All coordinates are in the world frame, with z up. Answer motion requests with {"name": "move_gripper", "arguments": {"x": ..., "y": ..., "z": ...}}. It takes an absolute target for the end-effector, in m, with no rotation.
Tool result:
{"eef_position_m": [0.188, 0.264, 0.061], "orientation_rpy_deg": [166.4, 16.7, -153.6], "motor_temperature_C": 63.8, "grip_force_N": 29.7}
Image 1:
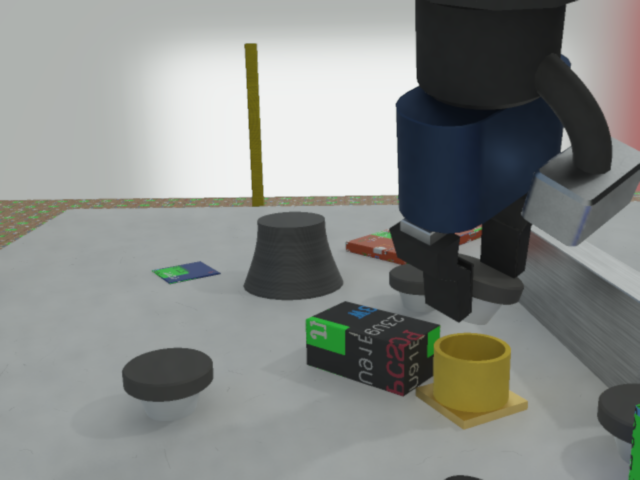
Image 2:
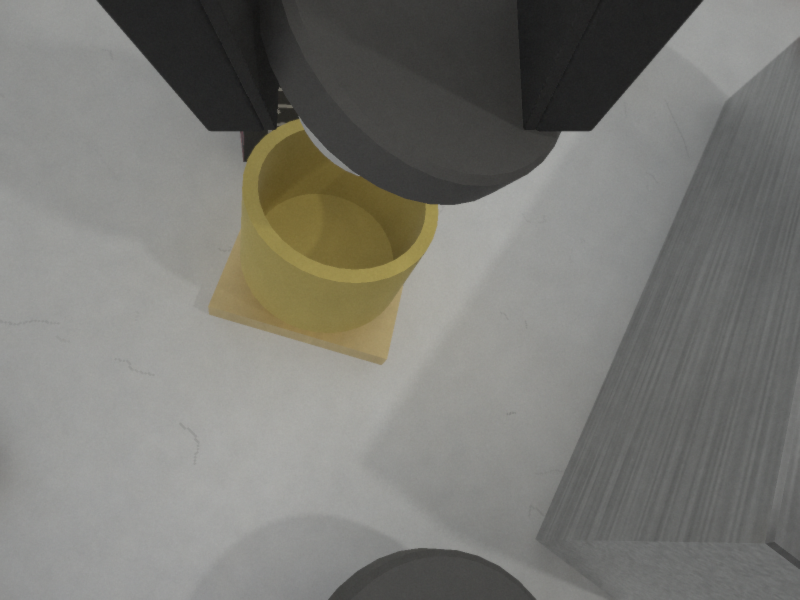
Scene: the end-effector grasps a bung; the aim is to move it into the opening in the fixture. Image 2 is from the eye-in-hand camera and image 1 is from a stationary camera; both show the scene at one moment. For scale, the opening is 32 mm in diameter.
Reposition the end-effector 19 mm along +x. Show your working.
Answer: Now at [0.188, 0.264, 0.061]
Move by [0.019, 0.000, 0.000]
x: 0.188 + 0.019 = 0.207
y: 0.264 + 0.000 = 0.264
z: 0.061 + 0.000 = 0.061
So: {"name": "move_gripper", "arguments": {"x": 0.207, "y": 0.264, "z": 0.061}}
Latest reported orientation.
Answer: [166.4, 16.7, -153.6]
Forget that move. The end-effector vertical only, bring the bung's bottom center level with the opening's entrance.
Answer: {"name": "move_gripper", "arguments": {"x": 0.188, "y": 0.264, "z": 0.045}}
